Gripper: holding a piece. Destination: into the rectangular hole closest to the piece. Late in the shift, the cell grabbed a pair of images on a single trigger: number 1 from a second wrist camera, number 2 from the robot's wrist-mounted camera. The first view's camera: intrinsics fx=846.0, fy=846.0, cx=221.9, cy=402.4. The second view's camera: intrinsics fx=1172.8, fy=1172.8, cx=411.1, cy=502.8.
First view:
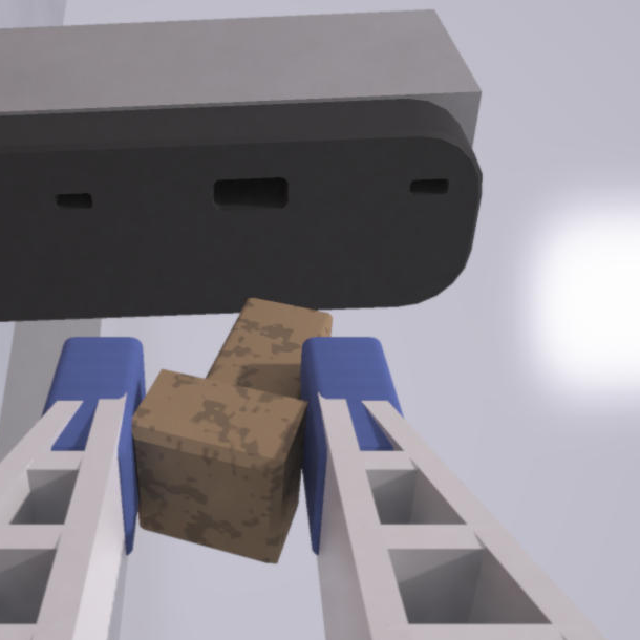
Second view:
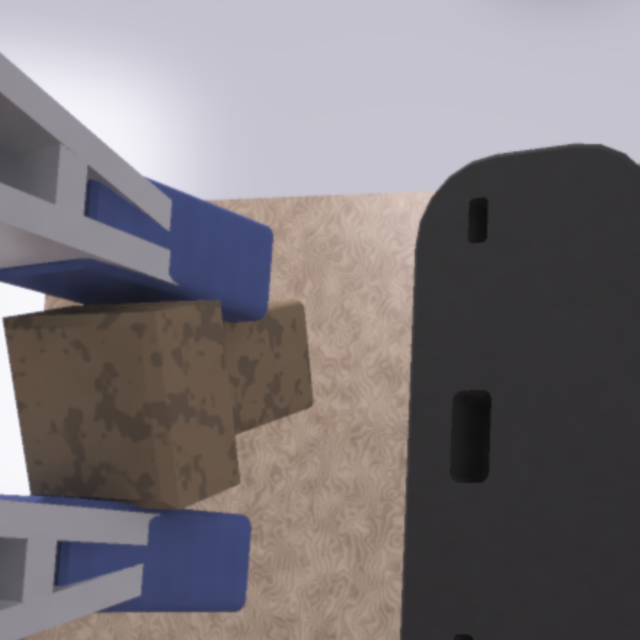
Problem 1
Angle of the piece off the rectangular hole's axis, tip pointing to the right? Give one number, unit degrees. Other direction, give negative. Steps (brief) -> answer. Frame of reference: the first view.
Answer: Tip at (290, 315)
30 mm back along its center line: (218, 470)
If it were straight, that would be at (308, 480)
The difference has a component of 89.7 px to the left
At about 9.1 px/mm, that's 89.7 / 9.1 = 9.9 mm
Its rear end leans asin(9.9 / 30) = 19° that way, so its tip points to the right
Final answer: 19

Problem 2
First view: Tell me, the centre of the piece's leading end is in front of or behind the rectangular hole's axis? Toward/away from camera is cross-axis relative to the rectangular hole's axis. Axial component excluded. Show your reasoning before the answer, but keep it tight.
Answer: The first view: tip at (290, 315), rectangular hole at (250, 194)
The second view: tip at (294, 354), rectangular hole at (470, 436)
Let g be the gap along the axis, d the offset away from the first view's camera, and s the offset to the right in the first view
s ≈ 4.3 mm
In the first view it looks 16.3 mm out along the axis: 0.48 g + 0.88 d - 0.03 s = 16.3
In the second view it looks 21.4 mm out along the axis: 0.41 g - 0.85 d + 0.34 s = 21.4
Solving: g = 41.0 mm, d = -3.7 mm
Final answer: in front

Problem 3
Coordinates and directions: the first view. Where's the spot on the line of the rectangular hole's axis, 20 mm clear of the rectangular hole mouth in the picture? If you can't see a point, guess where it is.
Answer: (254, 257)

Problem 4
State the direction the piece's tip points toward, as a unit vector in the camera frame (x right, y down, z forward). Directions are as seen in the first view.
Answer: [0.32, -0.64, 0.69]

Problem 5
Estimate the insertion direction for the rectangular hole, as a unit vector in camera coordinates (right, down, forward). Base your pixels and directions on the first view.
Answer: [-0.01, -0.68, 0.74]

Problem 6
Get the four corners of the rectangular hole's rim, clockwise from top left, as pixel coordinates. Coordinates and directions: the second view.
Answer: (452, 390), (491, 389), (488, 483), (449, 483)

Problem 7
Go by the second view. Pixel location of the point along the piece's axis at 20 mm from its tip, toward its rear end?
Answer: (186, 384)

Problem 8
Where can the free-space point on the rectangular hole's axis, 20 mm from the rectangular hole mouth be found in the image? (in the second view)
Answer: (407, 416)

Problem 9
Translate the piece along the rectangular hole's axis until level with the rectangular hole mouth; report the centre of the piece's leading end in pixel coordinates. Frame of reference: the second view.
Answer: (445, 408)

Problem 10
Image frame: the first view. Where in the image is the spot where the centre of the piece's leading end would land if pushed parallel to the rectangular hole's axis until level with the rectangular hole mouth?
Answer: (273, 172)
